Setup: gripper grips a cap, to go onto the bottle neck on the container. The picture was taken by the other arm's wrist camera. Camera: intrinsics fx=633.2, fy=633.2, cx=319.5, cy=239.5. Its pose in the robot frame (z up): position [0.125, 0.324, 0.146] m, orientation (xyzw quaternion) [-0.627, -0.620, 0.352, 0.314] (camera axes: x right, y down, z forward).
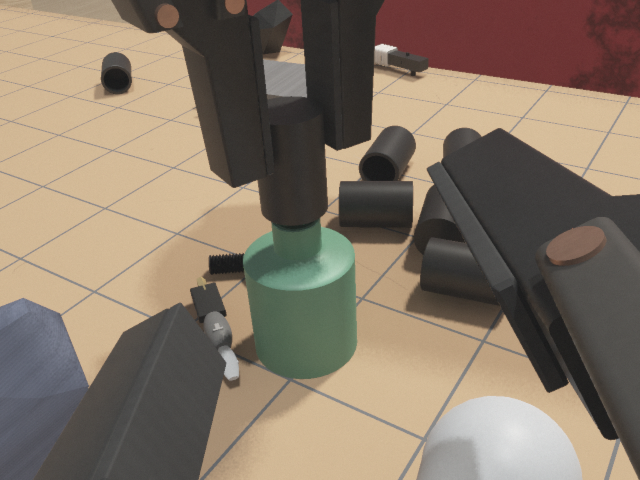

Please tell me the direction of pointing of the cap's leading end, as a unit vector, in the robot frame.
[0.00, 0.00, -1.00]

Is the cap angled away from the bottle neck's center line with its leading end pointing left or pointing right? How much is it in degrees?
0°

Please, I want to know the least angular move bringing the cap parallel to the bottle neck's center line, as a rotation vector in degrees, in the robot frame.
[0, 0, 0]

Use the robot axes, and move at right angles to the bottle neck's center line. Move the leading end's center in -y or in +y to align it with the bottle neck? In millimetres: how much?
0 mm
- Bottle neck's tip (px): (295, 217)
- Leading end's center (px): (294, 208)
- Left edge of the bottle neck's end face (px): (270, 220)
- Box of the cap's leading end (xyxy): [261, 191, 328, 226]
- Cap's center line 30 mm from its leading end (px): (286, 110)
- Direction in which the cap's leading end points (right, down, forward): [0.05, 0.83, 0.56]
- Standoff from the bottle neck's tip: 3 mm
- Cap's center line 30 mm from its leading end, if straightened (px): (286, 110)
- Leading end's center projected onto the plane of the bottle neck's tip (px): (295, 217)
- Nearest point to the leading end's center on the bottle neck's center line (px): (294, 208)
